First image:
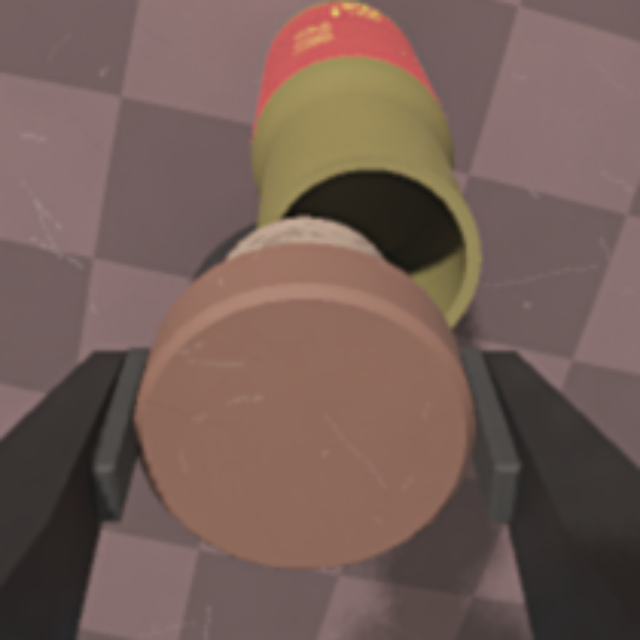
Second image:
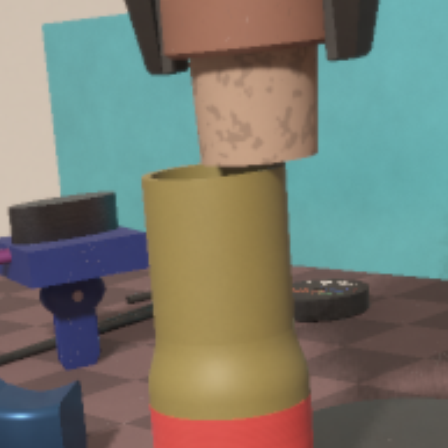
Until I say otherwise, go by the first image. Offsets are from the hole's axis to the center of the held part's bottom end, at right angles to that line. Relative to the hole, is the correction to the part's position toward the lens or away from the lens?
Toward the lens

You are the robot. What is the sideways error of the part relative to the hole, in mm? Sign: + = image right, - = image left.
-8.0 mm
